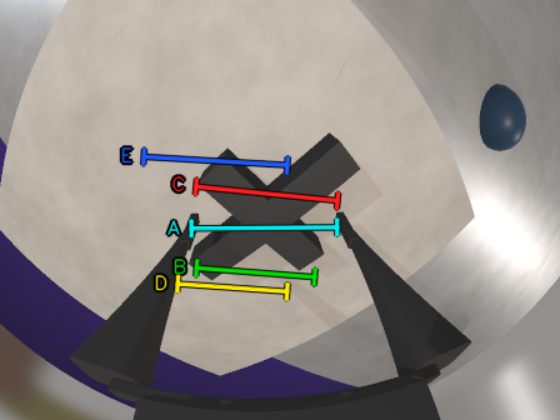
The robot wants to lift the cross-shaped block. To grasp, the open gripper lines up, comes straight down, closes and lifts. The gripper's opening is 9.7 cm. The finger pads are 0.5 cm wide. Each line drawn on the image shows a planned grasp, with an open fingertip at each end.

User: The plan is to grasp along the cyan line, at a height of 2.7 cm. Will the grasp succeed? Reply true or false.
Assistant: false
